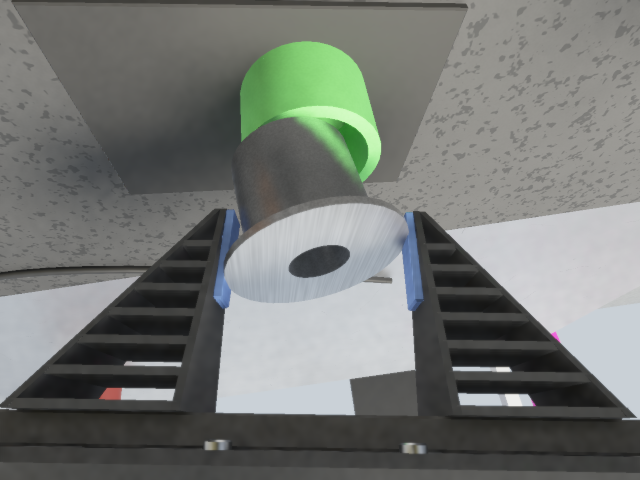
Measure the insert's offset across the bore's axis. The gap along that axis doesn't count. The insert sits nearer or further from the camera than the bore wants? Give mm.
Nearer, 2.9 mm.
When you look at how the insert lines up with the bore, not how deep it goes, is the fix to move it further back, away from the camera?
Yes
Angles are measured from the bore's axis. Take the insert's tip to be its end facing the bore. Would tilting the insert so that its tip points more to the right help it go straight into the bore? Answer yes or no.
yes
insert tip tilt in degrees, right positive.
-8
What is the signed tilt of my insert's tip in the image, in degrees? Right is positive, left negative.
-8°
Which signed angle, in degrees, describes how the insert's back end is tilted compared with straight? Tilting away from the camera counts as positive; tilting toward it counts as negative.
-2°
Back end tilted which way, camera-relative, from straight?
Toward the camera.
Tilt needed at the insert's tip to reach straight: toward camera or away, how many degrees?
Toward, 2°
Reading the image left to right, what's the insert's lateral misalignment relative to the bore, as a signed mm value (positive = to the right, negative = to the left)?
-6.7 mm
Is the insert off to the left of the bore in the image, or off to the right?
It's off to the left.
